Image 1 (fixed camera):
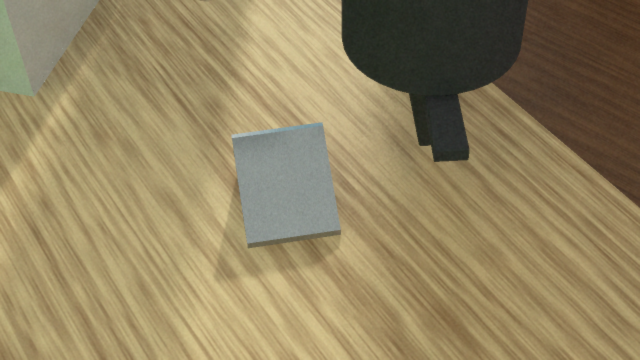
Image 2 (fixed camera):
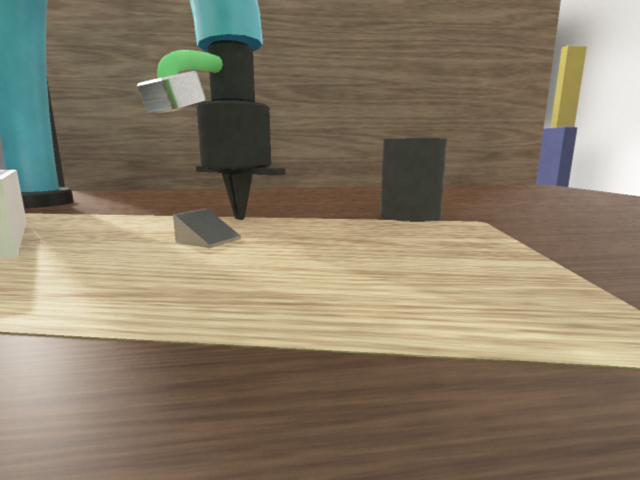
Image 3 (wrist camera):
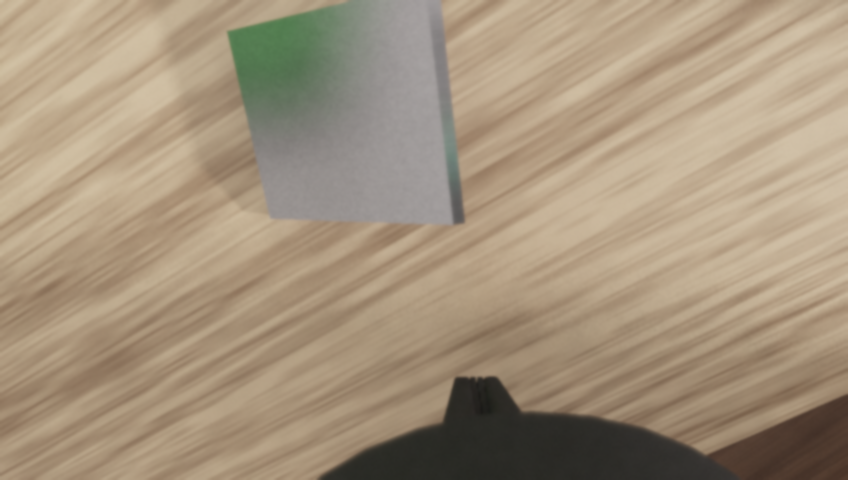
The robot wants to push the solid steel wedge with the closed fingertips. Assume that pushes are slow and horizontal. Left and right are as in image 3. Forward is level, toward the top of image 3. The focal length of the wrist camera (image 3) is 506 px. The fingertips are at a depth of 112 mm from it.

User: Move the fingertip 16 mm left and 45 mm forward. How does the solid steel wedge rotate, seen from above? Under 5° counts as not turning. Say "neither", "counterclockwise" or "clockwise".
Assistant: neither

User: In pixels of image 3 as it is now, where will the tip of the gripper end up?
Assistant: [398, 185]

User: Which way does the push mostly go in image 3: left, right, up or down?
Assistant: up

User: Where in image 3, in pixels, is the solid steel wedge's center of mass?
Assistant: [370, 115]

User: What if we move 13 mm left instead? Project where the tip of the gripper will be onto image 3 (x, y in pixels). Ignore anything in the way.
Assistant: [418, 384]
